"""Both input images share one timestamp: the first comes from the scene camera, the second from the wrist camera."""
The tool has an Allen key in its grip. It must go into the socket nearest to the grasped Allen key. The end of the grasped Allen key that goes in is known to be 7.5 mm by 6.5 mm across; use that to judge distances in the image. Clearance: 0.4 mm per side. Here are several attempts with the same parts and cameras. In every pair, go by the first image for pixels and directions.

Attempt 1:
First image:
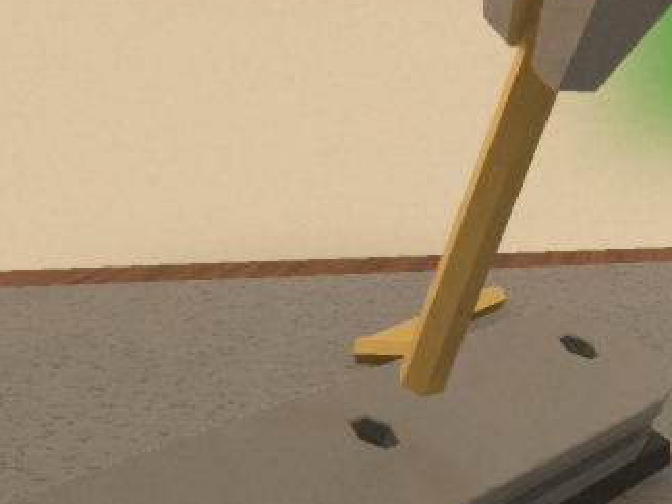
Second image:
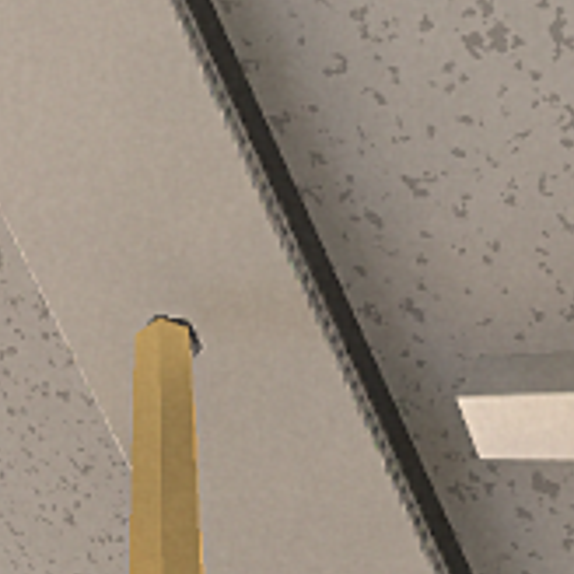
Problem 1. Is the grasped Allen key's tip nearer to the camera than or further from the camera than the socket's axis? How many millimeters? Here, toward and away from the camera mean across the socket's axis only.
further, 3.1 mm
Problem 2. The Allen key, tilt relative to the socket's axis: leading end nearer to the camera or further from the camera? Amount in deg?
further, 8 degrees
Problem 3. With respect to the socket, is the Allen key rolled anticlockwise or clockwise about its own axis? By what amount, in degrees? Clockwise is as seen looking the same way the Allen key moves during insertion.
clockwise, 17 degrees
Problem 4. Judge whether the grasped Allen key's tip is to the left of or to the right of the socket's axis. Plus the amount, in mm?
right, 3.2 mm

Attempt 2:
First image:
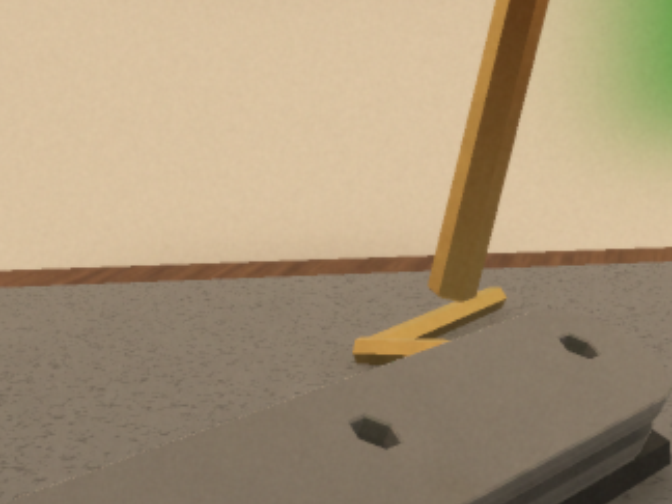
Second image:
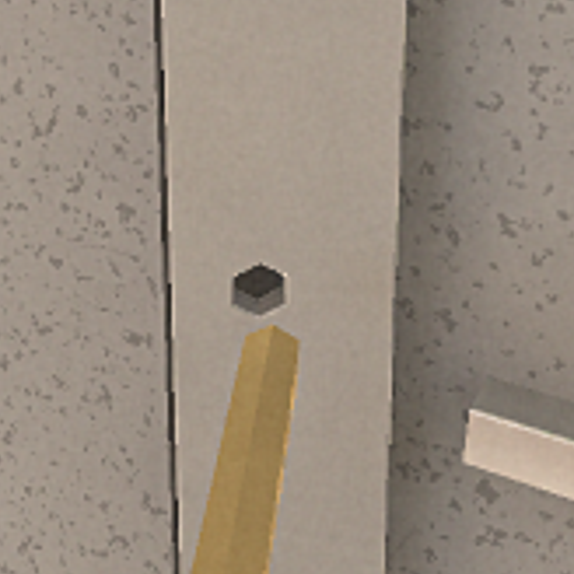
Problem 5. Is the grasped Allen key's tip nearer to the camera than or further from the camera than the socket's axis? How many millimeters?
further, 5.3 mm
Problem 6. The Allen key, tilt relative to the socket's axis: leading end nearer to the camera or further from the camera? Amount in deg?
nearer, 5 degrees
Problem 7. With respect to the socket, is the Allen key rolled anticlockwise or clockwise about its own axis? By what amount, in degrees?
clockwise, 1 degree
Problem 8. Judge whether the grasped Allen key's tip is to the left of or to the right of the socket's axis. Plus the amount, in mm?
right, 2.0 mm
